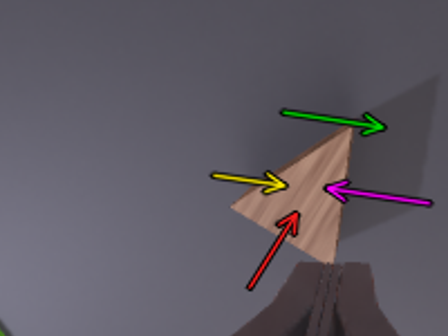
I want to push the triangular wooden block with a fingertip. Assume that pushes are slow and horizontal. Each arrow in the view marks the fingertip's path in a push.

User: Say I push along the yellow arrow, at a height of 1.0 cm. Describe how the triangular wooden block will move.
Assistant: It slides, and turns counterclockwise by about 30° (seen from above).
